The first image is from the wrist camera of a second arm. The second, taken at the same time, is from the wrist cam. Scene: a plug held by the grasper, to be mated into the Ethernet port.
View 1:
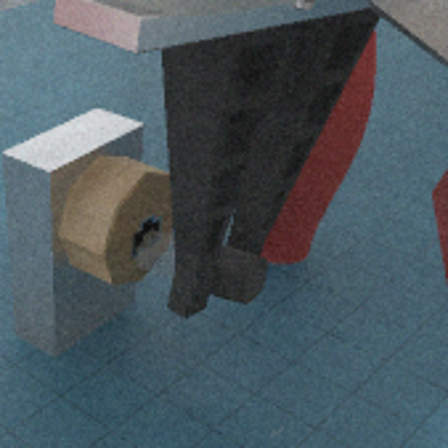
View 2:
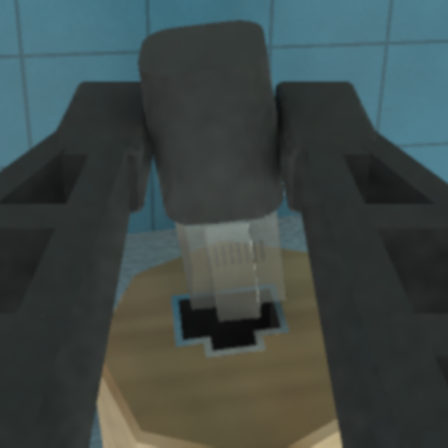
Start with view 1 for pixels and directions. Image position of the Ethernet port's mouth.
(146, 237)

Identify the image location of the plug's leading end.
(147, 249)

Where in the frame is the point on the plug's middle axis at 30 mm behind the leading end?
(241, 277)

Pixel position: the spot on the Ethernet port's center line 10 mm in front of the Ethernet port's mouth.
(174, 249)

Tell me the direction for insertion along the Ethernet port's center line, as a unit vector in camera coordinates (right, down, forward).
[-0.75, -0.42, 0.52]

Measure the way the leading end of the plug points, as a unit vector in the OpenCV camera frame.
[-0.80, -0.31, 0.51]

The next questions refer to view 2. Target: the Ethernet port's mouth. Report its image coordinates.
(228, 313)

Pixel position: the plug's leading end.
(238, 285)

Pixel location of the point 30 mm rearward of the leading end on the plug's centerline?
(207, 81)

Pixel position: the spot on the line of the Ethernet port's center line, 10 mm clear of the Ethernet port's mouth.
(225, 247)

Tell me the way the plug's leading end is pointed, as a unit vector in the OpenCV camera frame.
[0.12, 0.88, 0.45]

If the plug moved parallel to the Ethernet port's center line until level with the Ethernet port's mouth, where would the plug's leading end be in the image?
(238, 296)

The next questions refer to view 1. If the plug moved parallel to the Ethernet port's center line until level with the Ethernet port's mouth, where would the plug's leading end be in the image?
(142, 247)

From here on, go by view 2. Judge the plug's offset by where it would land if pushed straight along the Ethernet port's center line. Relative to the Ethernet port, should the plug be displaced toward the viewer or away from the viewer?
Toward the viewer

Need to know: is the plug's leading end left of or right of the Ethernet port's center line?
Right

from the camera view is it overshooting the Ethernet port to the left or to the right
to the right

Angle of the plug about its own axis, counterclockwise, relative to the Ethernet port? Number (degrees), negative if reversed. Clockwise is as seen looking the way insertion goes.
-7

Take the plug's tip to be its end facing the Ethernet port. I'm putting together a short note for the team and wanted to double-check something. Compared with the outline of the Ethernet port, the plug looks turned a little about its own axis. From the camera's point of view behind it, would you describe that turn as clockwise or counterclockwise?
Clockwise

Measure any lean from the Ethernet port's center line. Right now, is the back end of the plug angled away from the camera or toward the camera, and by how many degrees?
Toward the camera, 5 degrees

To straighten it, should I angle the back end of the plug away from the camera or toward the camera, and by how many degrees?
Away from the camera, 5 degrees

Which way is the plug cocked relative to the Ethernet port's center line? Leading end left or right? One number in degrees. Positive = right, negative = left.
5

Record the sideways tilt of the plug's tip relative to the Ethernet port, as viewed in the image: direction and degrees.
Right, 5°

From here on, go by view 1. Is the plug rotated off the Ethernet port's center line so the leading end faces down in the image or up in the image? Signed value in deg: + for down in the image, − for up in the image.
7

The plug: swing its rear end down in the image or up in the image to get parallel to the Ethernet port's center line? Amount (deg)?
Down, 7°

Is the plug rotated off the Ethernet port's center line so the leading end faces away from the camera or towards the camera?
Towards
